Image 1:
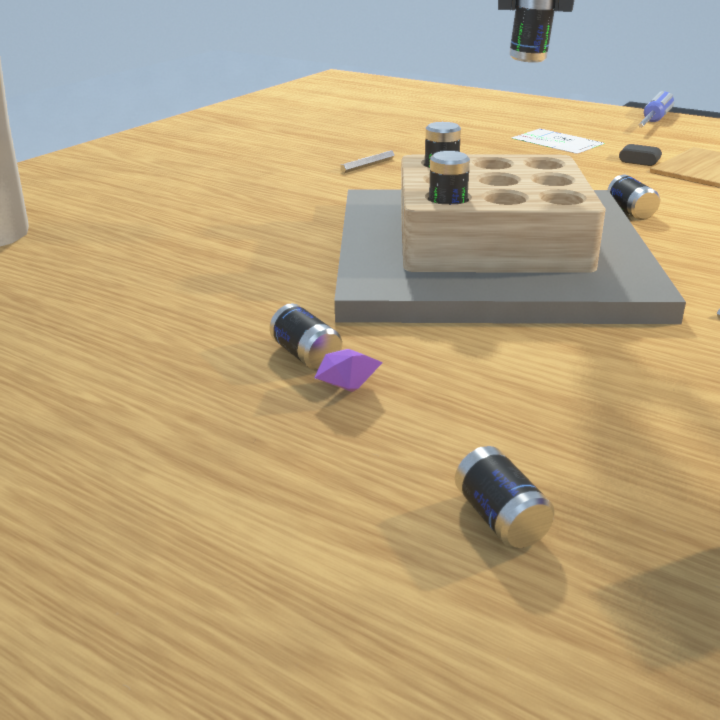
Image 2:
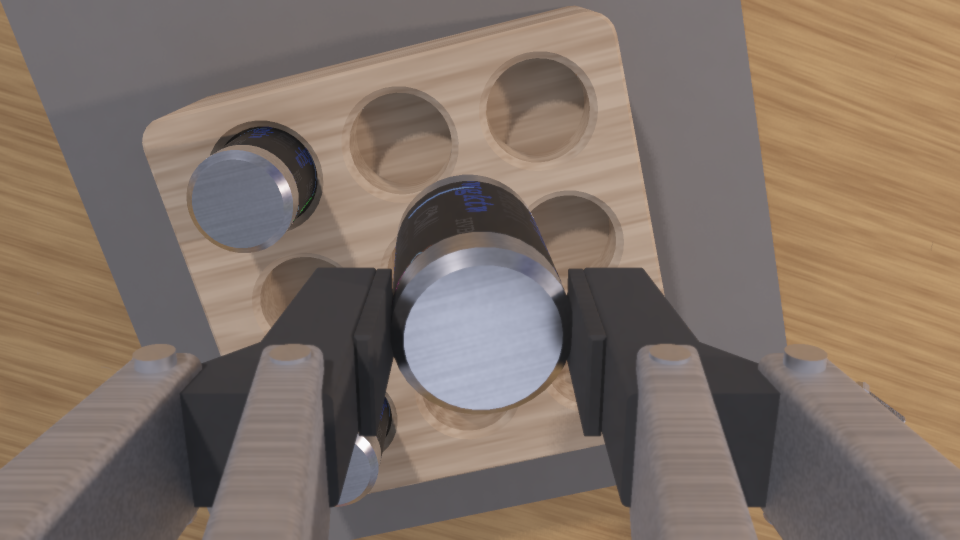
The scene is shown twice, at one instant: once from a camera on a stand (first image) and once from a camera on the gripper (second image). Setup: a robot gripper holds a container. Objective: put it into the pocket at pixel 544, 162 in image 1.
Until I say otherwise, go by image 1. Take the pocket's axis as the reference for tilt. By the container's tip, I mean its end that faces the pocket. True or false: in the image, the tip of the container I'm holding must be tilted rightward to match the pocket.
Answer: True

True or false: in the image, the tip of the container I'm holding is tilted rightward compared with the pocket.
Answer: False

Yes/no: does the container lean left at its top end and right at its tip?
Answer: no

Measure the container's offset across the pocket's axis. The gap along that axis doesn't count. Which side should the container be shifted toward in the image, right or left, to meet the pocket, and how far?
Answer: Right, 19.6 mm

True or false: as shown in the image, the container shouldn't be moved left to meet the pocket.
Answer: True

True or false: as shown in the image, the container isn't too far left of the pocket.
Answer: False

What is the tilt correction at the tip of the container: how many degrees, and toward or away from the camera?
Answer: 2° toward the camera

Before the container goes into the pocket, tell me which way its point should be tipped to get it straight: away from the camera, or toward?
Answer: Toward

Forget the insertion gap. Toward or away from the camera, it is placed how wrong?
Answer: Too much toward the camera

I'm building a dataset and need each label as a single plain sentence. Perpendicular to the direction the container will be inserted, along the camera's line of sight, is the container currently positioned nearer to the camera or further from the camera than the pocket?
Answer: It is positioned nearer to the camera.

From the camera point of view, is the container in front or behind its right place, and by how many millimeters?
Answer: In front, 11.3 mm
